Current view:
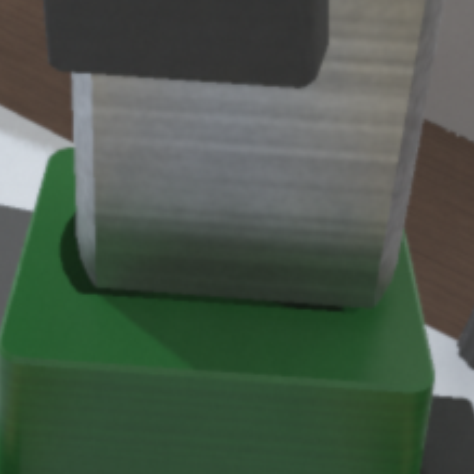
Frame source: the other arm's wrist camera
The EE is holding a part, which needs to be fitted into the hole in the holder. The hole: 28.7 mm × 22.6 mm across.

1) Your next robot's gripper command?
Tilt the part's tail end 12.7 degrees away from the viewer, pivoting on its tip. Move the part 0.0016 m to the left and 0.0006 m away from the viewer. Then push it straight in.
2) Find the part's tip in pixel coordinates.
(237, 229)
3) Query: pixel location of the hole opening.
(218, 249)
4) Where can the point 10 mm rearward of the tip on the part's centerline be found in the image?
(243, 144)
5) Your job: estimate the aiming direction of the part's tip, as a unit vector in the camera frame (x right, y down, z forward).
[-0.02, 0.80, 0.60]
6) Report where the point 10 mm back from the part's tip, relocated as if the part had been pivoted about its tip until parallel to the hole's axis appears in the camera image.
(245, 129)
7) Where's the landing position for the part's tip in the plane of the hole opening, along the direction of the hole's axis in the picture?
(235, 254)
